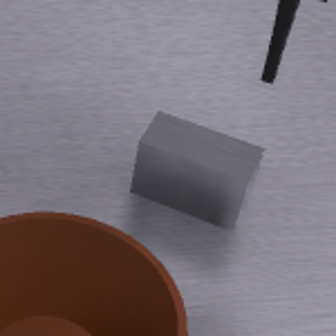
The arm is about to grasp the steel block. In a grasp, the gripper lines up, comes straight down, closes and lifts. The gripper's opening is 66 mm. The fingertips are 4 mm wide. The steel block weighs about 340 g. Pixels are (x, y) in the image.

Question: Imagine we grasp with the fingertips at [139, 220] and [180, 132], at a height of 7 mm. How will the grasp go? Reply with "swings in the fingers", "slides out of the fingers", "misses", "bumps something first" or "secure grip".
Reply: secure grip
